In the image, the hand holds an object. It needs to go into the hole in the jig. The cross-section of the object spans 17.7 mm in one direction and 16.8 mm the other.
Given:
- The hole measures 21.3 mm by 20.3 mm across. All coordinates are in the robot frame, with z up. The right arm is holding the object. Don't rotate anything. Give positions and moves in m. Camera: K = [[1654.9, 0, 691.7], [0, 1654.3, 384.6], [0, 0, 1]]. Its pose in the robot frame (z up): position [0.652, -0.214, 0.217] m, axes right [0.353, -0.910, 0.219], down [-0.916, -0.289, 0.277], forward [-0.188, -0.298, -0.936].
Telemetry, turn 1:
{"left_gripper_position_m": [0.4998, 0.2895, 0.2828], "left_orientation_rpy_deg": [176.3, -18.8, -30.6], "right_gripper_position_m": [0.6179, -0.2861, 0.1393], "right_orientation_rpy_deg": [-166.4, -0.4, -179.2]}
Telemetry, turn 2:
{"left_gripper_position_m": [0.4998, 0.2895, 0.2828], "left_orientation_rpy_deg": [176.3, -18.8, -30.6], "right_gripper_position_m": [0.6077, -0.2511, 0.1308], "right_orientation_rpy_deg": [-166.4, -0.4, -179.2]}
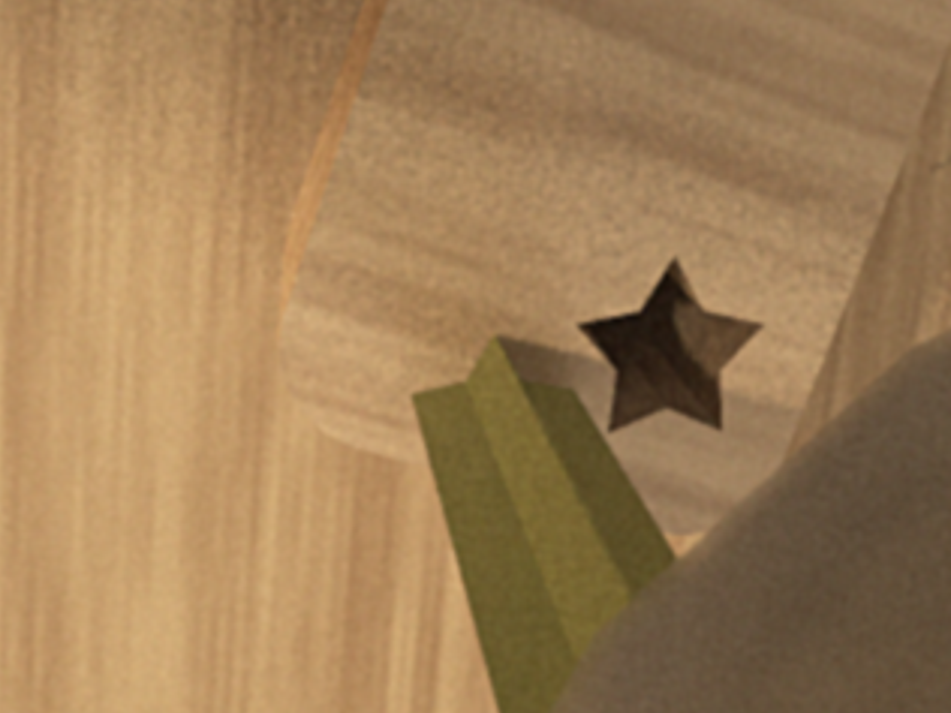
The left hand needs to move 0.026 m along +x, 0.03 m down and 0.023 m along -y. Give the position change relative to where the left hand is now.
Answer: [0.0260, -0.0230, -0.0300]
